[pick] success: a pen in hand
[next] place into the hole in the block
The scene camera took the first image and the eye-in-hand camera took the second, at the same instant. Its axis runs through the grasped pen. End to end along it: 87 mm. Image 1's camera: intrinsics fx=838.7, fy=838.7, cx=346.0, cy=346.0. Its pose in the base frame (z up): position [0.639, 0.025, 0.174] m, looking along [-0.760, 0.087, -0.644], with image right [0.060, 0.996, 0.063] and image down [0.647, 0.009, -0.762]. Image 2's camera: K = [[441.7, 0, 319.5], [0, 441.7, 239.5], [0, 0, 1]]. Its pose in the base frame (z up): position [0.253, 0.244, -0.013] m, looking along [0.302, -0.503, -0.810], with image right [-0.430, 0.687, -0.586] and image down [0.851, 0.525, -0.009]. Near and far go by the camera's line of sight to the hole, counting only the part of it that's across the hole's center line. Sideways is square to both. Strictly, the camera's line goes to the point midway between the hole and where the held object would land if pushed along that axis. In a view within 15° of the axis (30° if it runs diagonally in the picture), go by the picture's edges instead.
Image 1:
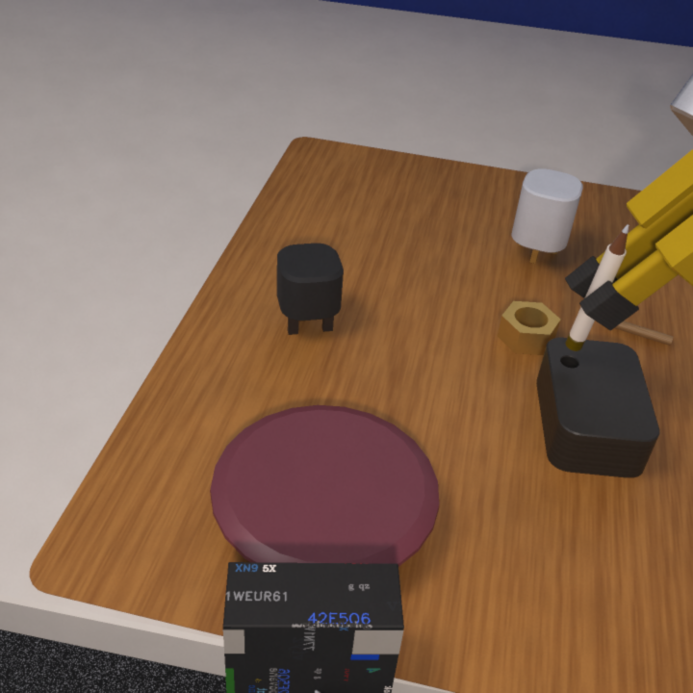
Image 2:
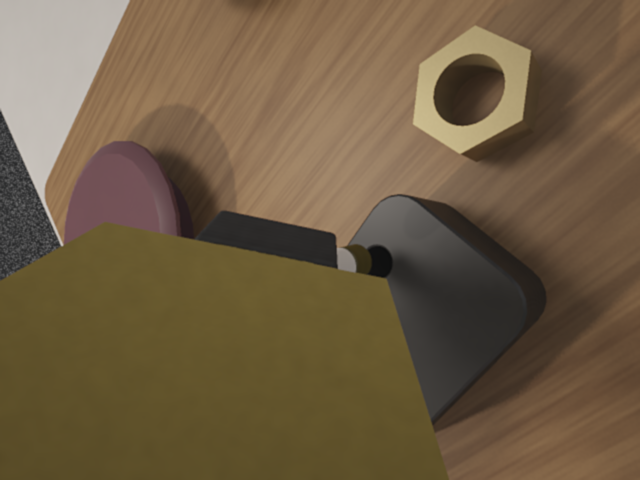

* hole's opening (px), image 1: (569, 361)
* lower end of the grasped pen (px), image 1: (573, 346)
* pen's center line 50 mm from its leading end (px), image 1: (602, 281)
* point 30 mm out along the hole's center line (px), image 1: (582, 320)
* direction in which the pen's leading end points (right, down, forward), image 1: [-0.10, 0.67, 0.74]
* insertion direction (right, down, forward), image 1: [-0.06, 0.76, 0.64]
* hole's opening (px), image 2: (376, 262)
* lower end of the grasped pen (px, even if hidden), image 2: (359, 260)
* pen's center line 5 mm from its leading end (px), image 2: (349, 263)
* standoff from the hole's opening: 10.7 mm
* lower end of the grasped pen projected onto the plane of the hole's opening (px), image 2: (377, 259)
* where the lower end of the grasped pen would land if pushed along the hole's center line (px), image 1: (568, 360)
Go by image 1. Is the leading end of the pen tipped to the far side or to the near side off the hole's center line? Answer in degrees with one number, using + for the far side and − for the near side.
6
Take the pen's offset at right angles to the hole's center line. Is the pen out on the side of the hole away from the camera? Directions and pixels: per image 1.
Yes
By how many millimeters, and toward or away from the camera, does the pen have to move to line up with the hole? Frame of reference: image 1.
0.7 mm toward the camera.
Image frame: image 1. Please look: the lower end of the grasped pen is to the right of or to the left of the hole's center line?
left
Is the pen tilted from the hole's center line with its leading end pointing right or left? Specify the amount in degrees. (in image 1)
left, 5°
